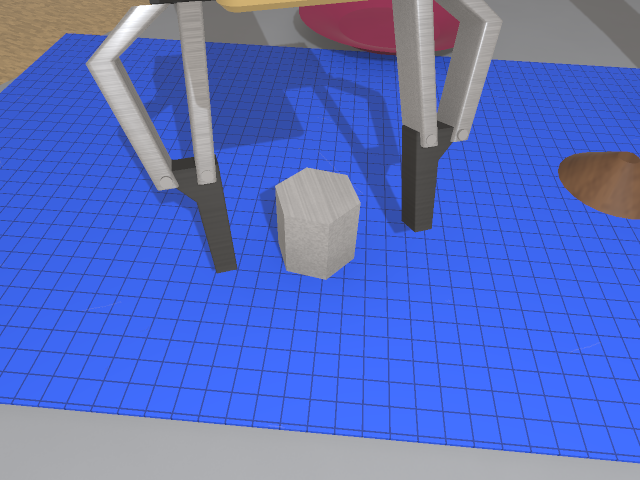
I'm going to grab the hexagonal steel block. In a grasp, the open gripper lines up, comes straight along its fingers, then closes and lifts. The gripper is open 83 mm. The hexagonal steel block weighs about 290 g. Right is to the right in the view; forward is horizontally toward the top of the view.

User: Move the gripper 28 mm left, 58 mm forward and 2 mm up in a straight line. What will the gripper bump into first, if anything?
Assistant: Nothing
